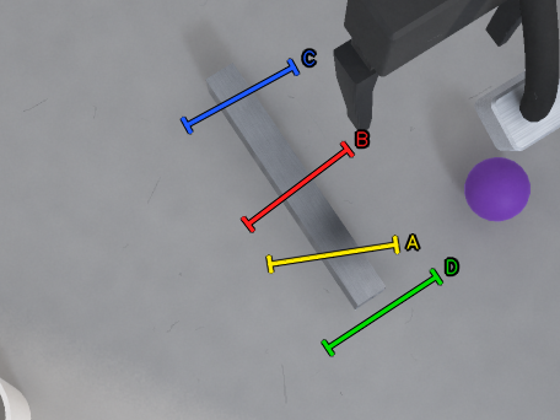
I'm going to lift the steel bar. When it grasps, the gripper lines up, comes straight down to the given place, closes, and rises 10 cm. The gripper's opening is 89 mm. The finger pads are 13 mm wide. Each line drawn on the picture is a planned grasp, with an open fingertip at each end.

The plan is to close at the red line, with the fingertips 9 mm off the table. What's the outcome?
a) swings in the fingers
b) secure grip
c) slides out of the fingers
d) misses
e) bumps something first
b
